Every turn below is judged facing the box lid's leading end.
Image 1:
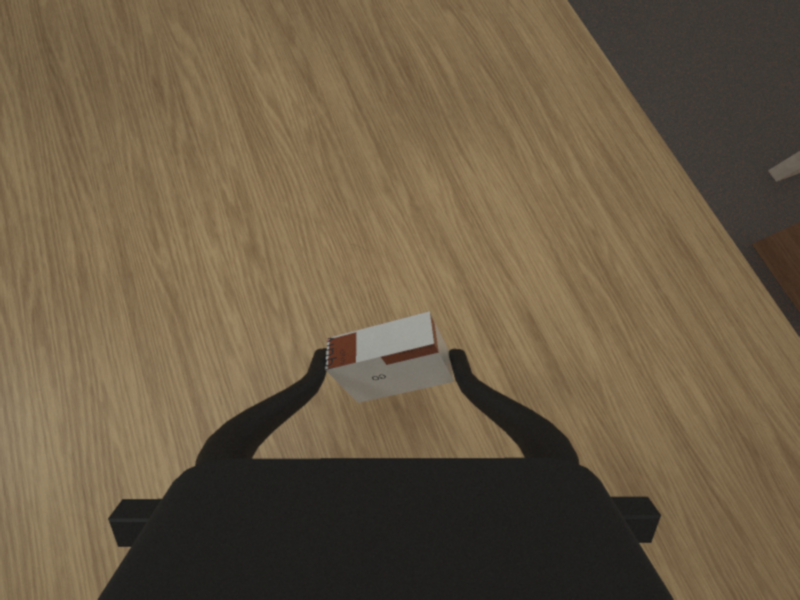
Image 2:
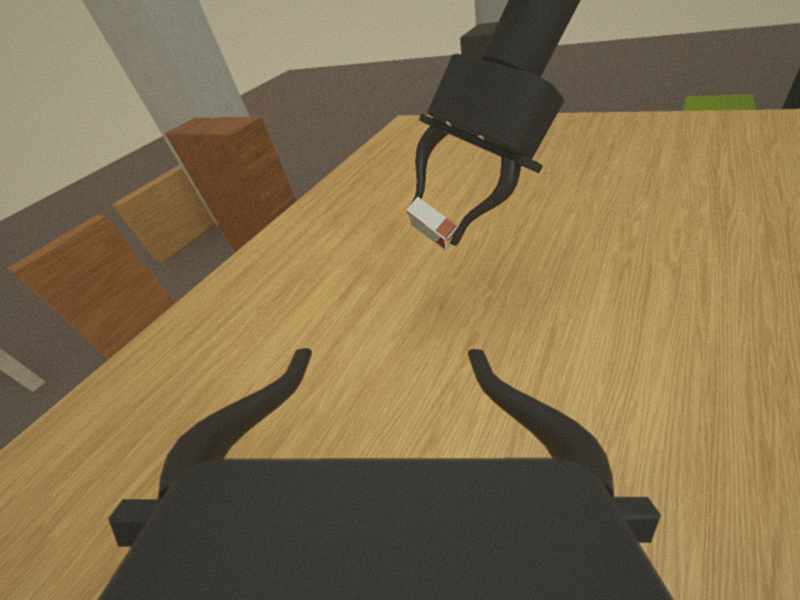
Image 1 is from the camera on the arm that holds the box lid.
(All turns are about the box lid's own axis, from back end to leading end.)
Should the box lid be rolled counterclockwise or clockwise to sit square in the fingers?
counterclockwise
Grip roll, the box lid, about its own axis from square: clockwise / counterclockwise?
clockwise
